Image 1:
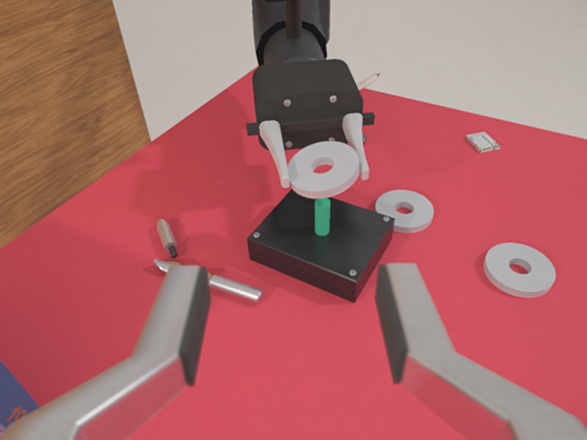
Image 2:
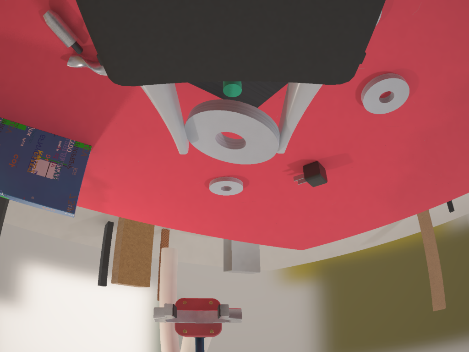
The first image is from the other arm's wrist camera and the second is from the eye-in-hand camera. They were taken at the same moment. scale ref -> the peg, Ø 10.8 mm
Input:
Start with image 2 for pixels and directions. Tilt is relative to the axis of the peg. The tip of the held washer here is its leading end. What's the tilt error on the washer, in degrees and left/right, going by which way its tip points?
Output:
12.4° right
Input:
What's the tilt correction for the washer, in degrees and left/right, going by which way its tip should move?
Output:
12.4° left
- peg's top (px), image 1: [322, 202]
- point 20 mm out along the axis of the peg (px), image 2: [232, 116]
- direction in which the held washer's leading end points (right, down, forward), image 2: [0.20, -0.89, 0.40]
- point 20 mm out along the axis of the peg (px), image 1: [323, 179]
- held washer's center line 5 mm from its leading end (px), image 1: [322, 167]
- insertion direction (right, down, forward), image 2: [-0.01, -0.88, 0.47]
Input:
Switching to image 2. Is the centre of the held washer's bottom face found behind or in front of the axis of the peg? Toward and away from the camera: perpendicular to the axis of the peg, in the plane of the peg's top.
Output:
behind
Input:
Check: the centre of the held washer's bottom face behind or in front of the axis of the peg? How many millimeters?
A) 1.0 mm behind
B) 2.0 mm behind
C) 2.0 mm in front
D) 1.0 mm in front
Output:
B
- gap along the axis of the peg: 27.9 mm
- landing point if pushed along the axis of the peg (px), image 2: [232, 93]
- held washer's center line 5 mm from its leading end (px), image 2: [231, 138]
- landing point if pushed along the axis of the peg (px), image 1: [323, 203]
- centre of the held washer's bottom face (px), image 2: [233, 130]
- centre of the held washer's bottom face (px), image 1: [324, 172]
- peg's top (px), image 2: [232, 90]
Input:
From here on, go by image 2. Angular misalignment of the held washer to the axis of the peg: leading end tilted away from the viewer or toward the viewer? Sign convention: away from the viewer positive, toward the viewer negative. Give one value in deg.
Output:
-3.7
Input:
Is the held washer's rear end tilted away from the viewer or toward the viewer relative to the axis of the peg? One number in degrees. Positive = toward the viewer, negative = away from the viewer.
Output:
-3.7
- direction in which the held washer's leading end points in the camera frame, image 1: [0.23, 0.65, 0.72]
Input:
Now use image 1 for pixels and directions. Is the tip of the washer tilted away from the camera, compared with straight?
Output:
Yes
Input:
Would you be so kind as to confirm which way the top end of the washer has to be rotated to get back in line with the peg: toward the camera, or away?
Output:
Away
